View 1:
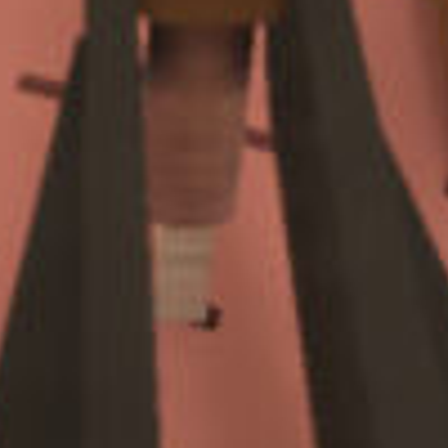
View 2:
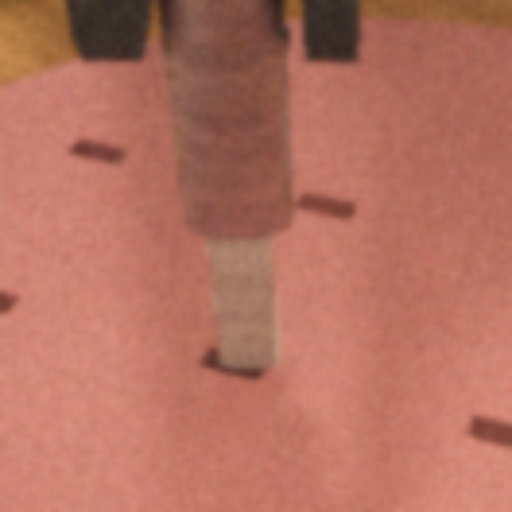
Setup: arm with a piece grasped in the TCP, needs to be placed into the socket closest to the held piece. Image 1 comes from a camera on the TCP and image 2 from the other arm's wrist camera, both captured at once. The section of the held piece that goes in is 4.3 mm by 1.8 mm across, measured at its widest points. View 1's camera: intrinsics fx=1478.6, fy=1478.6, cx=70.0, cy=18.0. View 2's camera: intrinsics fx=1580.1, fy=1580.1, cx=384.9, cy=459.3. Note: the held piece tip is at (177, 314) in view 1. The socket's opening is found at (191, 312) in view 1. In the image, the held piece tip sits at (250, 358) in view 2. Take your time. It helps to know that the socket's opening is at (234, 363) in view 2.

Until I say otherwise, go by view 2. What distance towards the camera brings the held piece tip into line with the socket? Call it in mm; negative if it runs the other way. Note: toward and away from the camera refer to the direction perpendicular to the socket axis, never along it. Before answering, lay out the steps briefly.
View 2: tip at (250, 358), socket at (234, 363)
View 1: tip at (177, 314), socket at (191, 312)
Let g be the gap along the axis, d the offset away from view 2's camera, and s the offset to the right in view 2
s ≈ 1.2 mm
In view 2 it looks 0.3 mm out along the axis: 0.72 g + 0.69 d = 0.3
In view 1 it looks -0.3 mm out along the axis: 0.54 g - 0.82 d - 0.17 s = -0.3
Solving: g = 0.2 mm, d = 0.2 mm
Final answer: 0.2
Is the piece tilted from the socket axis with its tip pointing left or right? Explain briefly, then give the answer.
Tip at (250, 358)
20 mm back along its center line: (232, 140)
If it were straight, that would be at (240, 127)
The difference has a component of 8.9 px left
At about 16.06 px/mm, that's 8.9 / 16.06 = 0.6 mm
Its tail end leans asin(0.6 / 20) = 2° that way, so its tip points right
Final answer: right
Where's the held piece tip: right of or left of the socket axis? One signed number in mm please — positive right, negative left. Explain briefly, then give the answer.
Tip at (250, 358), socket at (234, 363)
Gap along the axis ≈ 0.2 mm
Pushed straight in, it lands at (250, 360)
Its miss has a component of 16.0 px right
Scale that way ≈ 13.93 px/mm
Offset = 16.0 / 13.93 = 1.1 mm
Final answer: 1.1
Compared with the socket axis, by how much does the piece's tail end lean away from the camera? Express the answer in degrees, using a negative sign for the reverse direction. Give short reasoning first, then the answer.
Tip at (250, 358)
20 mm back along its center line: (232, 140)
If it were straight, that would be at (240, 127)
The difference has a component of 11.8 px closer to the camera
At about 9.52 px/mm, that's 11.8 / 9.52 = 1.2 mm
Its tail end leans asin(1.2 / 20) = 3° that way, so its tip points farther from the camera
Final answer: -3
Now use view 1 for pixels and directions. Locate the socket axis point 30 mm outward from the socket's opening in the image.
(208, 68)
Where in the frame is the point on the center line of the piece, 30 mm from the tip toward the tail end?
(200, 49)
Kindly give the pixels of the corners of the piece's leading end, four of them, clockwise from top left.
(151, 306), (203, 306), (204, 323), (152, 323)
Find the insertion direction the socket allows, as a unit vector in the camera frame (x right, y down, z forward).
[0.02, 0.69, 0.72]
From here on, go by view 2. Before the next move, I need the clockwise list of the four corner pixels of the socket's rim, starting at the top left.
(209, 345), (271, 361), (259, 382), (197, 366)
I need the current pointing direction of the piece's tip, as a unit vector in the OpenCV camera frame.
[-0.01, 0.63, 0.78]
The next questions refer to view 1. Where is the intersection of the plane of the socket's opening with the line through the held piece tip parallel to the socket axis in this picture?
(177, 316)
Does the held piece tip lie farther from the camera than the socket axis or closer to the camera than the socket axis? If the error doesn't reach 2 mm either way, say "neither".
neither
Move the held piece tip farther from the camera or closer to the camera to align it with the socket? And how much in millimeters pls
farther, 0.4 mm
